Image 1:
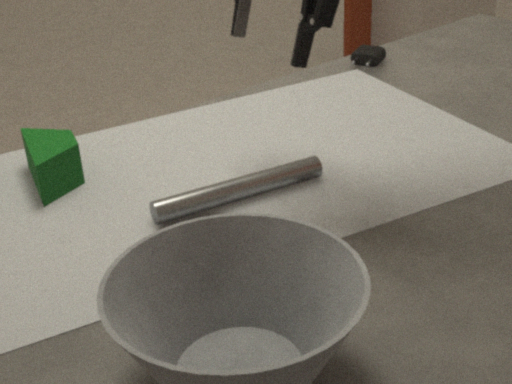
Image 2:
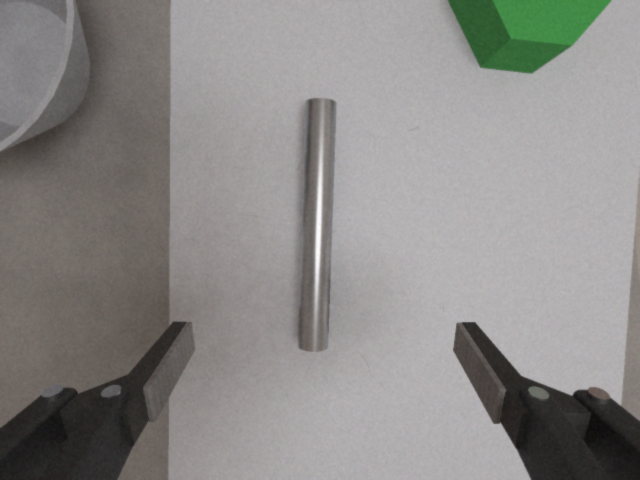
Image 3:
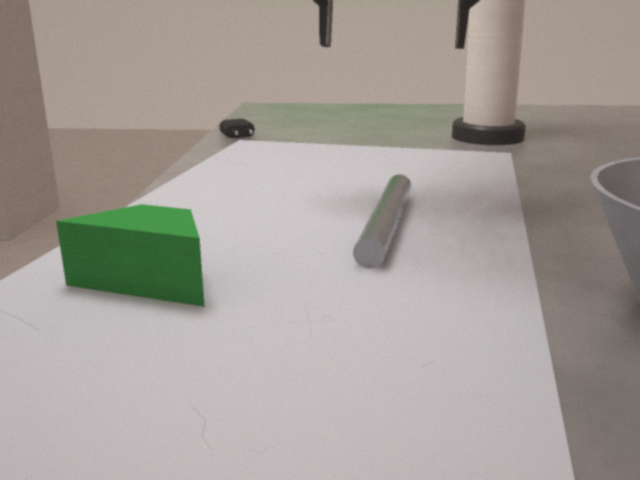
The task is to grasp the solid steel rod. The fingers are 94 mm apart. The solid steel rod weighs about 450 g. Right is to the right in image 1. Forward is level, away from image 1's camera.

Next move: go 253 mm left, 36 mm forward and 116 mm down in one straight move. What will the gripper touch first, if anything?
The trapezoidal block
